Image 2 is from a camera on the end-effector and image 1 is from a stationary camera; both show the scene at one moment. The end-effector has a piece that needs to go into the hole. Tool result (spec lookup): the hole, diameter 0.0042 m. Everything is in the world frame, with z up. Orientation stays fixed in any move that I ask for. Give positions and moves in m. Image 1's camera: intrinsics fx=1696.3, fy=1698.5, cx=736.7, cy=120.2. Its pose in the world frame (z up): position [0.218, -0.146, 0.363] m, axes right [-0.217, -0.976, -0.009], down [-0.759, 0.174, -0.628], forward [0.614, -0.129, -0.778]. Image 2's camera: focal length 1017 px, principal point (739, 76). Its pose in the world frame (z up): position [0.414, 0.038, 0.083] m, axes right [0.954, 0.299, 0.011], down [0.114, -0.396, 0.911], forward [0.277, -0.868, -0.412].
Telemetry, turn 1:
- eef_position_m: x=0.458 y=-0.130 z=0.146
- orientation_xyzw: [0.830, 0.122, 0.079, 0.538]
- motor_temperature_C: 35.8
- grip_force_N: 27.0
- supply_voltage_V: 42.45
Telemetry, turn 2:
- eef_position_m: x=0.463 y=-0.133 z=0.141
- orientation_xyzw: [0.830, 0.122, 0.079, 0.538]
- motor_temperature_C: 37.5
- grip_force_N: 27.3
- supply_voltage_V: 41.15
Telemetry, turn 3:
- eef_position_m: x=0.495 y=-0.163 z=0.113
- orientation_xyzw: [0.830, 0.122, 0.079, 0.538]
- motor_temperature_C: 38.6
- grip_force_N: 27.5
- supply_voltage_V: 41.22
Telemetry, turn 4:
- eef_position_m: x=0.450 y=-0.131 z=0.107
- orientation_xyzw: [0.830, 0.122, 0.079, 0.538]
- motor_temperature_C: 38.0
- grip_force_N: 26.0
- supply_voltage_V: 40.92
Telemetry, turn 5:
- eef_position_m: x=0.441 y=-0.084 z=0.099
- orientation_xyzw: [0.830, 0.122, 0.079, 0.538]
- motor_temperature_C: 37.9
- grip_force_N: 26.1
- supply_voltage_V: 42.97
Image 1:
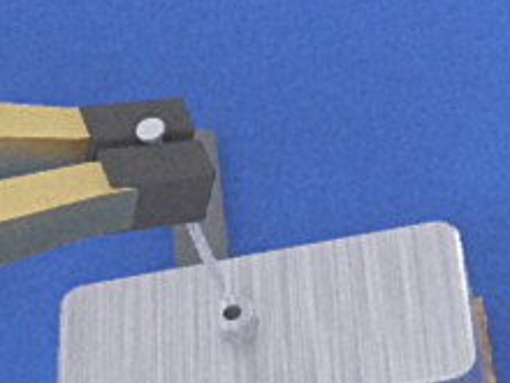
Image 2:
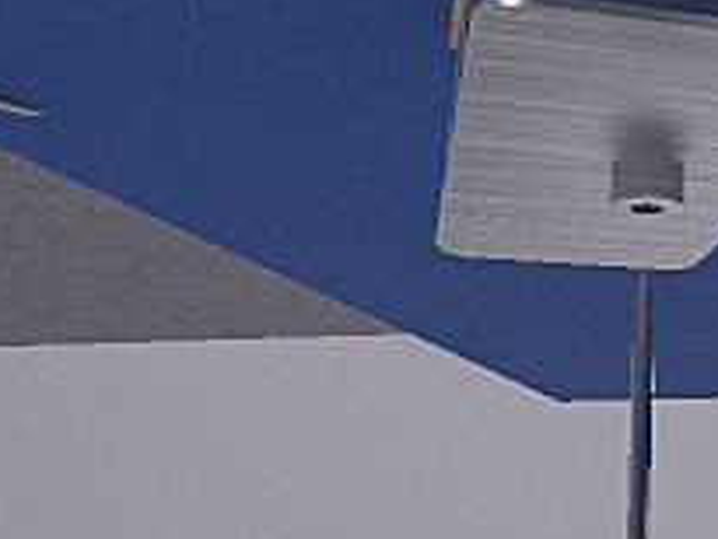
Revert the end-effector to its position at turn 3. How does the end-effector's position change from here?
x=0.054 y=-0.079 z=0.014
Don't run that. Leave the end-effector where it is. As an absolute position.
x=0.441 y=-0.084 z=0.099
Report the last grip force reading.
26.1 N
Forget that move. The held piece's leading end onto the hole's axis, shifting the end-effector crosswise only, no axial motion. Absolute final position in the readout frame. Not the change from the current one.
x=0.441 y=-0.084 z=0.099
